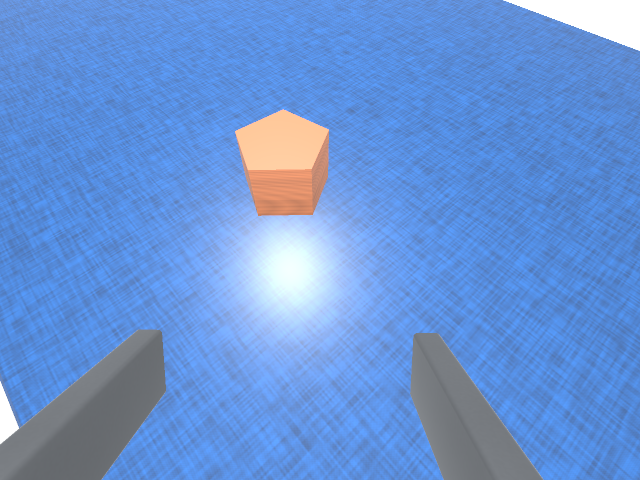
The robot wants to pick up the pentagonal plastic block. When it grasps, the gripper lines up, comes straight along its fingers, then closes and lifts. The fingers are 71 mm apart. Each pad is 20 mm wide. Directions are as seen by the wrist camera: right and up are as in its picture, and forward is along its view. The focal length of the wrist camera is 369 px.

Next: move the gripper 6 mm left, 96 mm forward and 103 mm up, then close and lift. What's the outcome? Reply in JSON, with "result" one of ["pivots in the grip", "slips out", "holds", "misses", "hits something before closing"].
{"result": "misses"}

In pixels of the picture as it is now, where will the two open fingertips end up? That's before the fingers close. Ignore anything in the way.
[227, 116] and [356, 117]
